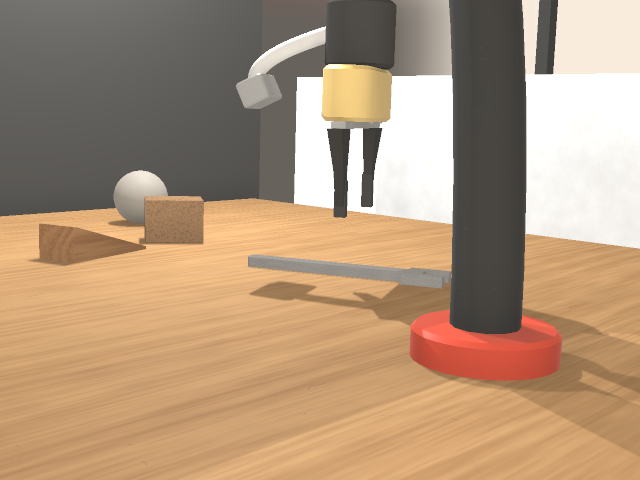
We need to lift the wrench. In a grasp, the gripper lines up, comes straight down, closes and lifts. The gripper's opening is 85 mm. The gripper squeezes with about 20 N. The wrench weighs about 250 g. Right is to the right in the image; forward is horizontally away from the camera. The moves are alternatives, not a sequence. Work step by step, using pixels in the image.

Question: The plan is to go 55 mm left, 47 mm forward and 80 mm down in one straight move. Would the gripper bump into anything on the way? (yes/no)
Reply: Path of the gripper's tip: (354, 211) to (291, 287)
Height above the table: 58 mm to -22 mm
After 79 mm, a finger hits the table at (318, 259).
Answer: yes

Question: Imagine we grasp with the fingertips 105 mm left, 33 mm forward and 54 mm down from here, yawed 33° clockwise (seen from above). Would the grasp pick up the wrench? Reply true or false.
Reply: Open fingertips: (200, 265) and (275, 257)
Their height above the table: 4 mm
Way in: clear.
The fingers overlap it by 5 mm from their tips.
They only catch its edge, so the first finger pushes it aside.
Answer: false
